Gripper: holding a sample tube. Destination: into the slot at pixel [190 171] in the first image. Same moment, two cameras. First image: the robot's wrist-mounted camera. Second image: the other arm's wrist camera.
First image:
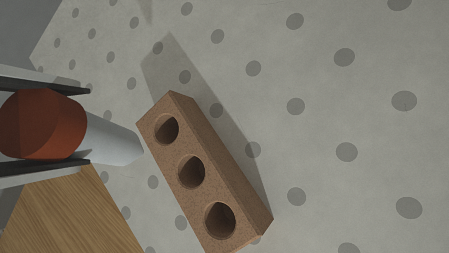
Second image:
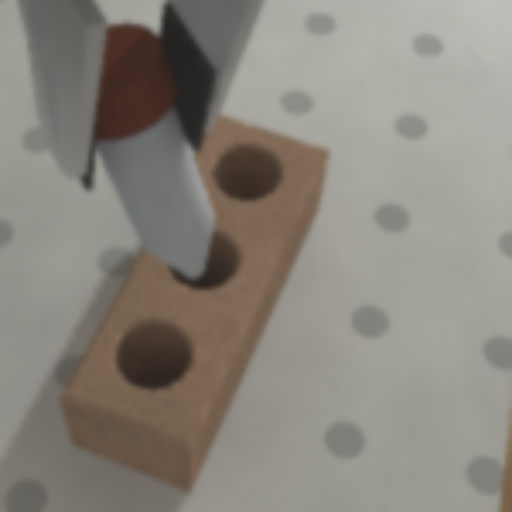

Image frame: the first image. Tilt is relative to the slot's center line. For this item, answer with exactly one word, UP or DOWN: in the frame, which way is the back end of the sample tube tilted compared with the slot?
UP
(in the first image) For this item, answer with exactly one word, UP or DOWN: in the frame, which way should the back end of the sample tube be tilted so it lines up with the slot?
DOWN
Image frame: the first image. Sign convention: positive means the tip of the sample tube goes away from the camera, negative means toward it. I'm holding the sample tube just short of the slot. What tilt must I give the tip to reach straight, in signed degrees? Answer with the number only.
-15
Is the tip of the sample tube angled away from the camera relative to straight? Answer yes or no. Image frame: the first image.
yes
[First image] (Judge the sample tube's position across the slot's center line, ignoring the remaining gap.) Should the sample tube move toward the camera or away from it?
toward
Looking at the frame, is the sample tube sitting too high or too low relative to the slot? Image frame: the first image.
Too high
